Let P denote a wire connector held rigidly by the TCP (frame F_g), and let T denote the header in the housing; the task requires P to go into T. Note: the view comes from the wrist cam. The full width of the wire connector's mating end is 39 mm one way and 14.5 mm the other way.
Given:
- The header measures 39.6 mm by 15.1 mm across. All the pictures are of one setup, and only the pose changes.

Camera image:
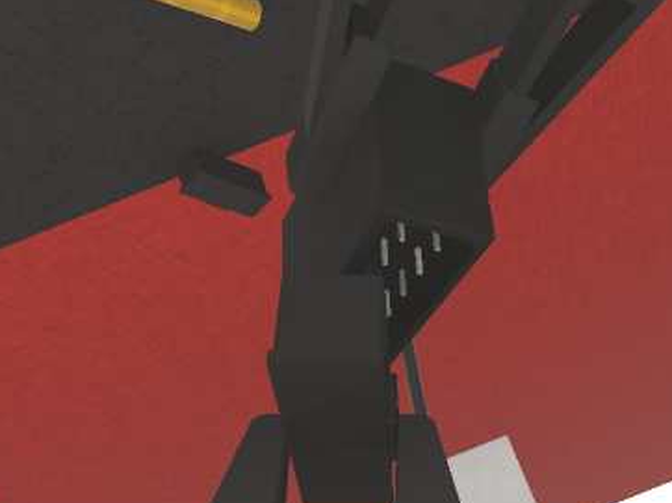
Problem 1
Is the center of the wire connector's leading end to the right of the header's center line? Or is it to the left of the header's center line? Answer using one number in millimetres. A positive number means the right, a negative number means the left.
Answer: -6.1
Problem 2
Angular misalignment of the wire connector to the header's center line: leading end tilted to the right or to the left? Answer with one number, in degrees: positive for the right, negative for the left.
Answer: 5
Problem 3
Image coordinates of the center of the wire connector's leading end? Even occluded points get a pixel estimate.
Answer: (343, 356)
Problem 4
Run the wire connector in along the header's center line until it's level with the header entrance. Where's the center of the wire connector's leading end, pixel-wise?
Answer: (341, 310)

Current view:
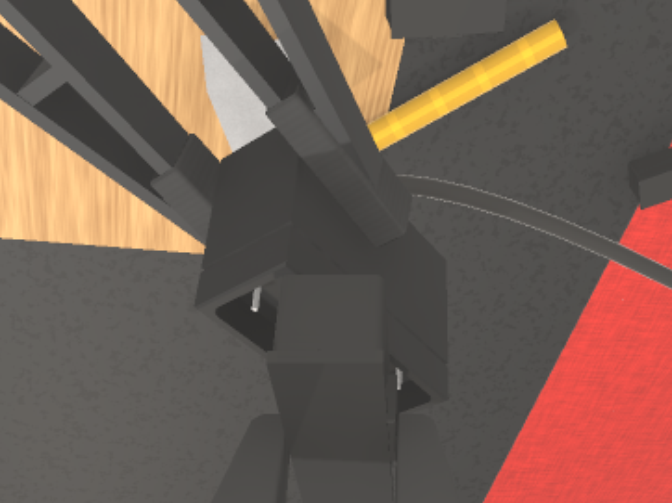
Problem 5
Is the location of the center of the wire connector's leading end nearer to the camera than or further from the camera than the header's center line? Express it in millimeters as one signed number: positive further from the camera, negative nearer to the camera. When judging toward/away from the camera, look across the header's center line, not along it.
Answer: -5.3
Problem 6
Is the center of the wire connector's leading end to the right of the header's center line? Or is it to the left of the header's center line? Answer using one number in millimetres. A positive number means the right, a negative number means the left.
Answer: 2.0
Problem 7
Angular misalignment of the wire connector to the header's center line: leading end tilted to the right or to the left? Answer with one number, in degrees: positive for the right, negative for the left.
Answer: 0
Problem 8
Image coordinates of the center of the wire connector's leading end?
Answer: (343, 356)
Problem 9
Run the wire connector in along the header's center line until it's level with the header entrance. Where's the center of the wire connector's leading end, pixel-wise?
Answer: (344, 340)

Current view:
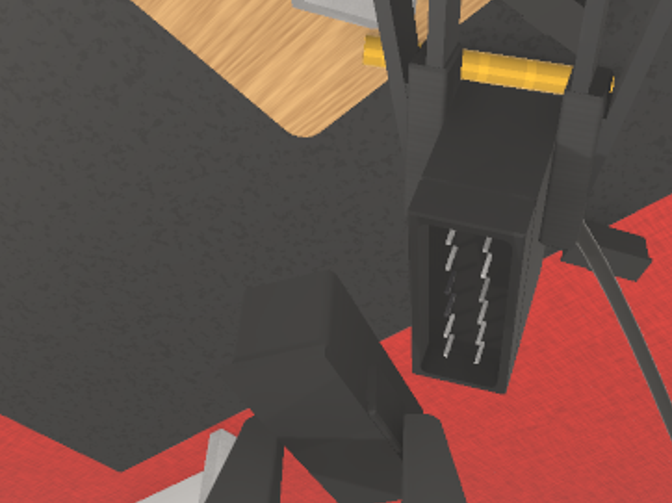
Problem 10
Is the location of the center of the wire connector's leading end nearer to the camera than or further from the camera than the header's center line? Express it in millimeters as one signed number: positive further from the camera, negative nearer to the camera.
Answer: -2.2
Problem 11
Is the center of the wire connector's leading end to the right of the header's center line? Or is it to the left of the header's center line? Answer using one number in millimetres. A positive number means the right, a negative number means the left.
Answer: -16.0
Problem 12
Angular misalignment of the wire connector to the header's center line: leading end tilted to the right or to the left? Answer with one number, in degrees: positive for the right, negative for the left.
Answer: -15
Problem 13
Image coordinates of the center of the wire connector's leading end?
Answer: (341, 356)
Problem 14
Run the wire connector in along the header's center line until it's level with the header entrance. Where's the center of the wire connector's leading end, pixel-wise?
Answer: (376, 273)

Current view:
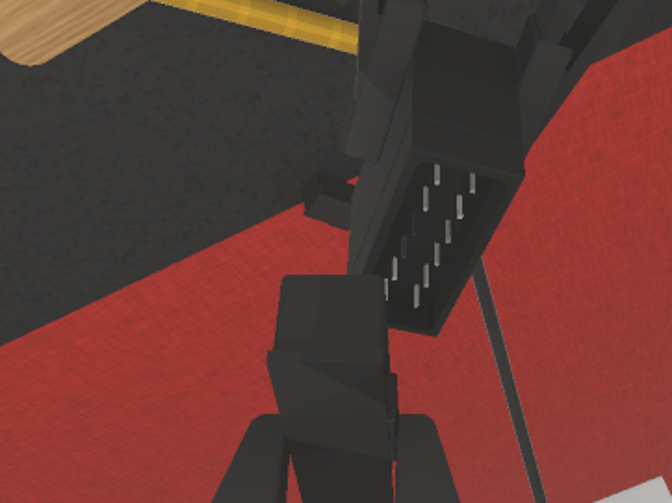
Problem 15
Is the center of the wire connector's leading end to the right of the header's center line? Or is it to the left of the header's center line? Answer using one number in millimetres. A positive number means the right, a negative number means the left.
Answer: -12.9
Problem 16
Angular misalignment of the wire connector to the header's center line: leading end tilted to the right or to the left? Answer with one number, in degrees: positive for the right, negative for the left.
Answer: 0
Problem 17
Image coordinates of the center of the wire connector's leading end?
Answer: (343, 356)
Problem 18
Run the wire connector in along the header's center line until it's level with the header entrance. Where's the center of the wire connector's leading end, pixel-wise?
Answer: (350, 252)

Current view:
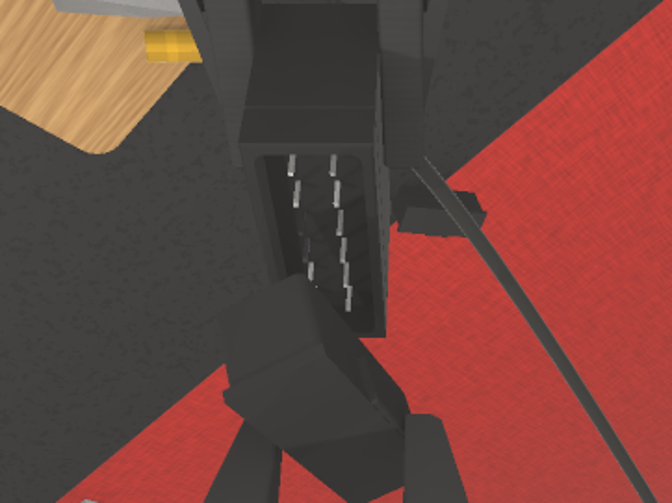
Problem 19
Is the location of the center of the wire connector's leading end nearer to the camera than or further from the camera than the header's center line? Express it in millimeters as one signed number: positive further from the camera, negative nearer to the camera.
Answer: 9.5
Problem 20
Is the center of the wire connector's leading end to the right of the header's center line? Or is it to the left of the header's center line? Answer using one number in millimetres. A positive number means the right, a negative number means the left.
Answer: 1.1
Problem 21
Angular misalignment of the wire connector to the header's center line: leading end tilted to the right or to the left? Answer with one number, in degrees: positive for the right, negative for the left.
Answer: -16
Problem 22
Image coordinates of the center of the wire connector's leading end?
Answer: (319, 358)
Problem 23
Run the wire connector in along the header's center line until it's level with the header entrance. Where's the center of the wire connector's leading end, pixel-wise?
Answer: (324, 295)

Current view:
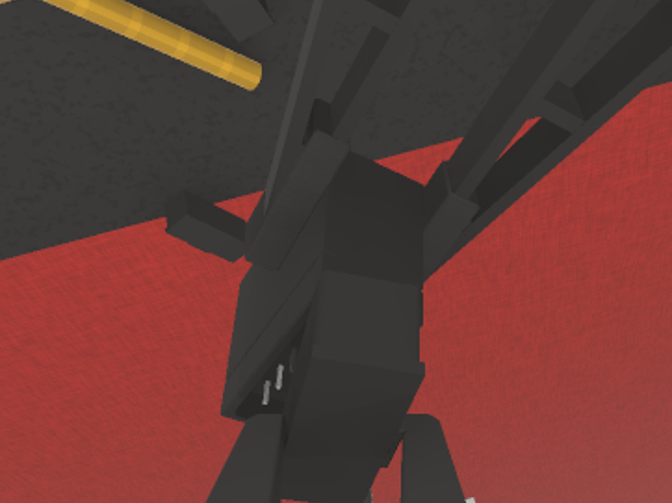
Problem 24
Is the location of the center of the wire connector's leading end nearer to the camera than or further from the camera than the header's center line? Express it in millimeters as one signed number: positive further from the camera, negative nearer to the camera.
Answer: -15.3
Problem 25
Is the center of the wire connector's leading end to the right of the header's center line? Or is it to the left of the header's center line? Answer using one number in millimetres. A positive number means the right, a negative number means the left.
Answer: 4.9
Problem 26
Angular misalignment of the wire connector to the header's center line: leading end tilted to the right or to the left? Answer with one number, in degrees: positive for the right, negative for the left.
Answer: 0
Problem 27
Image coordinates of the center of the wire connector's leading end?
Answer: (345, 356)
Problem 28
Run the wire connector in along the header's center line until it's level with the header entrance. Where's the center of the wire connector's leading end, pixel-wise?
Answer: (347, 323)

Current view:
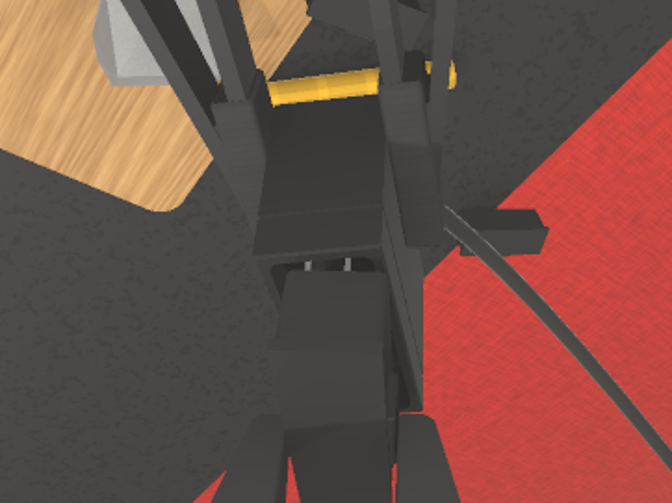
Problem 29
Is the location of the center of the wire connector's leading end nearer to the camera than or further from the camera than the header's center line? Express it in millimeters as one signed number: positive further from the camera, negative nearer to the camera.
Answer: 0.0
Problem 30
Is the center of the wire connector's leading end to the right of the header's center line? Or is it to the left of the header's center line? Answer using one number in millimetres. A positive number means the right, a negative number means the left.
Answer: 0.0
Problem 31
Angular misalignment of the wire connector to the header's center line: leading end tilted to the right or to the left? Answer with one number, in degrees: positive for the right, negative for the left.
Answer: 2
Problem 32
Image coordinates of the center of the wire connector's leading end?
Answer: (346, 358)
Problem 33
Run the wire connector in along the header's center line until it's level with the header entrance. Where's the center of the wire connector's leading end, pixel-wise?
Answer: (347, 344)

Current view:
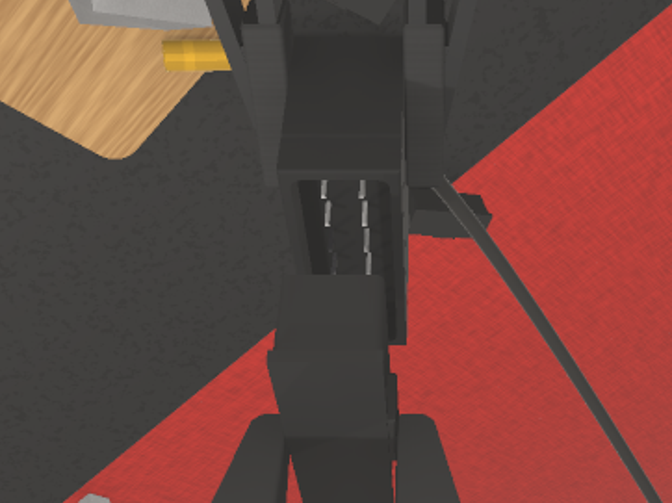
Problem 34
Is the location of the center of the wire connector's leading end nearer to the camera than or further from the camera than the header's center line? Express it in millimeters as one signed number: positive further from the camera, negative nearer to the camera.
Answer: 0.0
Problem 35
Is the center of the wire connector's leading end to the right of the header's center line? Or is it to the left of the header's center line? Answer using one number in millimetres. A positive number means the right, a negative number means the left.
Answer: 0.0
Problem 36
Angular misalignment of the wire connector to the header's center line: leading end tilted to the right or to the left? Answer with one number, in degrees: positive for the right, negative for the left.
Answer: 0
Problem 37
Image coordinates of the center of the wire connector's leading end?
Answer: (343, 356)
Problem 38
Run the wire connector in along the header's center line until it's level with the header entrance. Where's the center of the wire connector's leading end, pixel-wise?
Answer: (349, 269)
